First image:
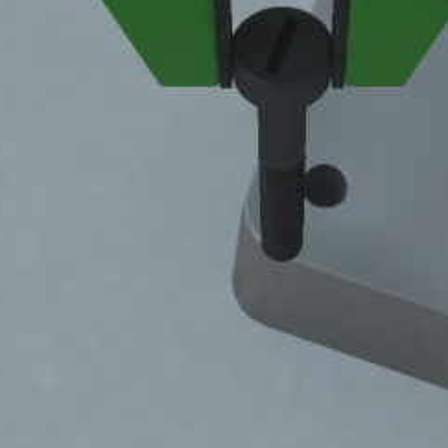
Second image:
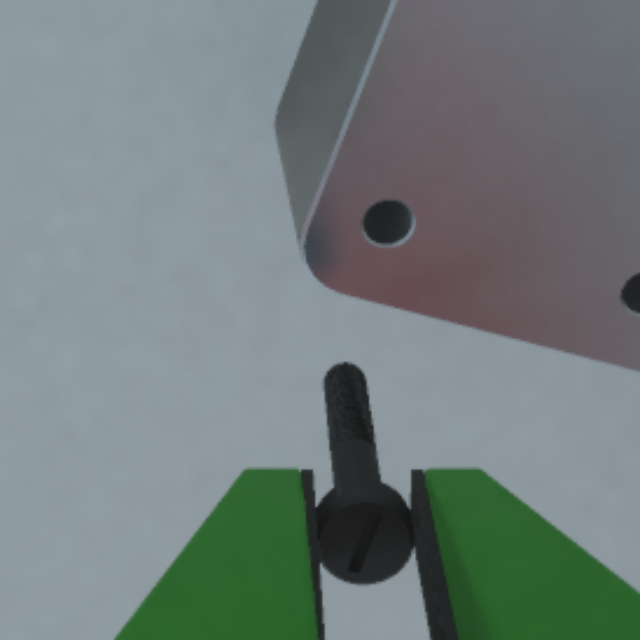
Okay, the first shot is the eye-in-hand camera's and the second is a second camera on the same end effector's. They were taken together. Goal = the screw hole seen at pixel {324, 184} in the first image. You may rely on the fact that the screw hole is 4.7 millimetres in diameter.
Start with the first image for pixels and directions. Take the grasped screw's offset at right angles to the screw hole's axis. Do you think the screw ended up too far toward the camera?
Yes
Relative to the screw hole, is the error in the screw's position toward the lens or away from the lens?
Toward the lens
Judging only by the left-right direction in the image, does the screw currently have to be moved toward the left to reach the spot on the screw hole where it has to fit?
No
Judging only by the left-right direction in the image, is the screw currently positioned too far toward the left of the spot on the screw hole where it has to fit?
Yes
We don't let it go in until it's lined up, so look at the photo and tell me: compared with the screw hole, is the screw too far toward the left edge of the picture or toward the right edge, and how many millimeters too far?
Toward the left edge, 2.5 mm
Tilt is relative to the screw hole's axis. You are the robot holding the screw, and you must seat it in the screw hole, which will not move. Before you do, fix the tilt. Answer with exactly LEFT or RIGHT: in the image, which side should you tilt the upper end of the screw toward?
RIGHT
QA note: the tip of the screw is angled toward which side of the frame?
Right
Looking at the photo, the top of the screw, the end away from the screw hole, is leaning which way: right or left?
left
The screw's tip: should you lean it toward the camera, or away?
away
